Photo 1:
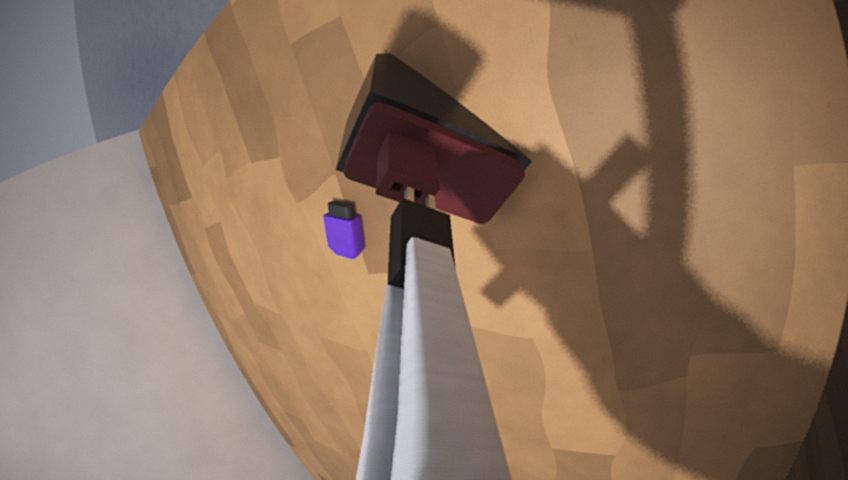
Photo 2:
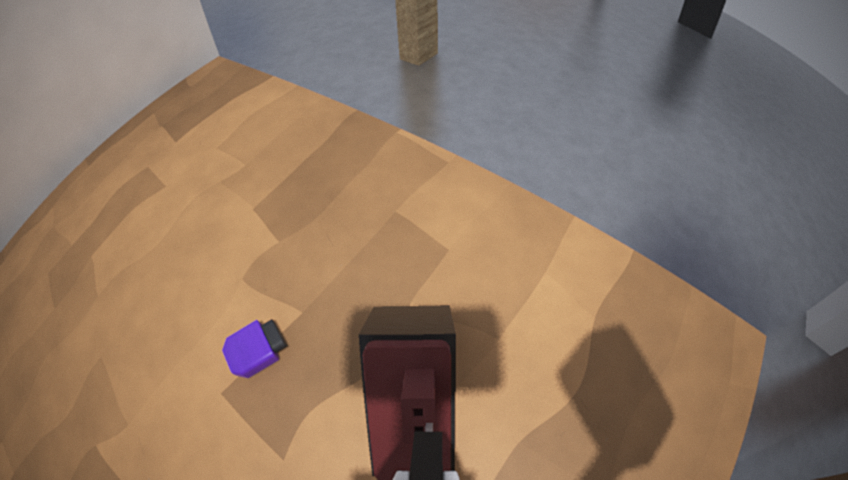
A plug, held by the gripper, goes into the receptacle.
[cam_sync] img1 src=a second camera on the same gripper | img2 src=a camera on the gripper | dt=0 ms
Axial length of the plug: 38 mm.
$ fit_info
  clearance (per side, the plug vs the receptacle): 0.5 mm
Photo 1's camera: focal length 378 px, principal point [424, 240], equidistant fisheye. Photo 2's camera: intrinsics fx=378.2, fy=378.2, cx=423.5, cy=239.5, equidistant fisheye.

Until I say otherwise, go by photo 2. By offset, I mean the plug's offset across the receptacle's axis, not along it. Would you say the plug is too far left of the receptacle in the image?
No

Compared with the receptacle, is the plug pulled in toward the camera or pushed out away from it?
Pushed out

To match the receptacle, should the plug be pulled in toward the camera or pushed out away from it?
Pulled in

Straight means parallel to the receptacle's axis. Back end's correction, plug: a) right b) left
a
